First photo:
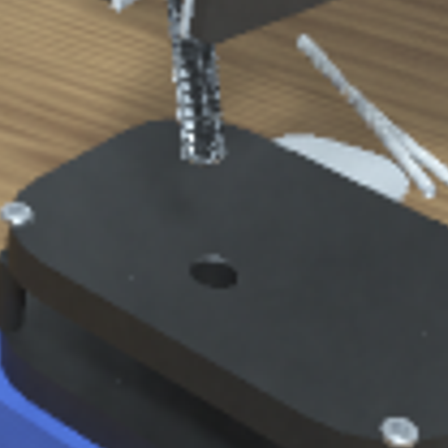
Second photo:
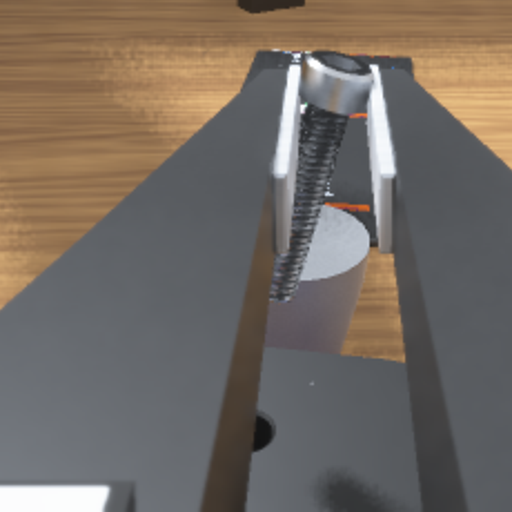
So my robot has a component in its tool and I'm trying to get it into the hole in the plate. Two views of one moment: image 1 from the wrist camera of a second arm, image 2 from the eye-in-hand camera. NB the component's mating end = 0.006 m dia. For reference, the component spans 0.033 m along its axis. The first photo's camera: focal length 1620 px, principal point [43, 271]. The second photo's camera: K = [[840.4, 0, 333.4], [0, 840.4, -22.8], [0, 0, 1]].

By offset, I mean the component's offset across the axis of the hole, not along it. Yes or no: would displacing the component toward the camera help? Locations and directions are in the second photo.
Yes

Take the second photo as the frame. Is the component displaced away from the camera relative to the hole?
Yes

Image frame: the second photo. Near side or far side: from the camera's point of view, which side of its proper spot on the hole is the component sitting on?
Far side

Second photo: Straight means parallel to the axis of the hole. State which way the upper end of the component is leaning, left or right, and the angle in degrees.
Right, 14 degrees

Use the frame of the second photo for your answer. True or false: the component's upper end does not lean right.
false

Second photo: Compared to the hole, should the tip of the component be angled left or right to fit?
Right.

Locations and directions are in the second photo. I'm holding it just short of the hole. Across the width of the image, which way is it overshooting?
To the right.

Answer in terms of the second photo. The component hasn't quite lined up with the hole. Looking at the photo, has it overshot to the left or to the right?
It has overshot to the right.
